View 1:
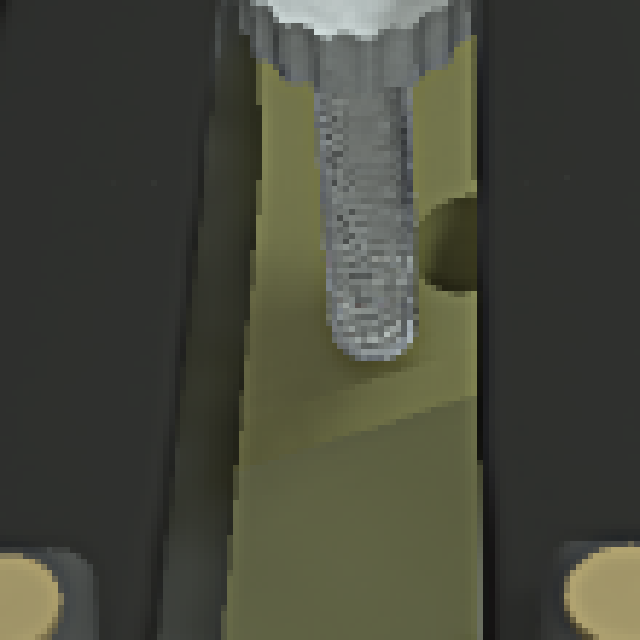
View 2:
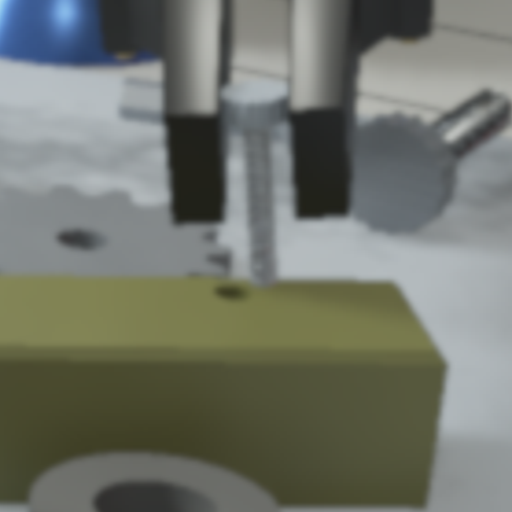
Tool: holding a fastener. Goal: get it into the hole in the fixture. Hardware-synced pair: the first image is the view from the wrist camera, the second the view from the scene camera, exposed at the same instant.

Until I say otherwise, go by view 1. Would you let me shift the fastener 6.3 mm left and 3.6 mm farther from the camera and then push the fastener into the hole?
No. That move goes the wrong way. Tilt the fastener's upper end 9 degrees left and 3 degrees farther from the camera, pivoting on its tip. Move the fastener 6.3 mm right and 3.6 mm farther from the camera. Then slide it straight in.

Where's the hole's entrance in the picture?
[465, 243]

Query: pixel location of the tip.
[374, 325]

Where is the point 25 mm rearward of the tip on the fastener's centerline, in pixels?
[360, 58]

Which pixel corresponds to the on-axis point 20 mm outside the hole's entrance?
[403, 29]

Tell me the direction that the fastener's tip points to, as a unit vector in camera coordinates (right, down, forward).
[-0.02, 0.66, 0.75]

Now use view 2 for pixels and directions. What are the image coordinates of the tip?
[264, 282]

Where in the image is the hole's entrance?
[233, 292]

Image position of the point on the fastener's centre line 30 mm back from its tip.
[256, 117]

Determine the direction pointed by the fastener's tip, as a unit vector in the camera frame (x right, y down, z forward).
[0.12, 0.92, 0.38]

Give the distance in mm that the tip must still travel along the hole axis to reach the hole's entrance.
0.5 mm

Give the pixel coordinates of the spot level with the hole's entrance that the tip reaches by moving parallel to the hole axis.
[264, 284]

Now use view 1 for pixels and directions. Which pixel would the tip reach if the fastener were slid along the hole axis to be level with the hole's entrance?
[375, 330]

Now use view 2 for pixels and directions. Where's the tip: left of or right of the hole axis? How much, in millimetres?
Right, 5.0 mm
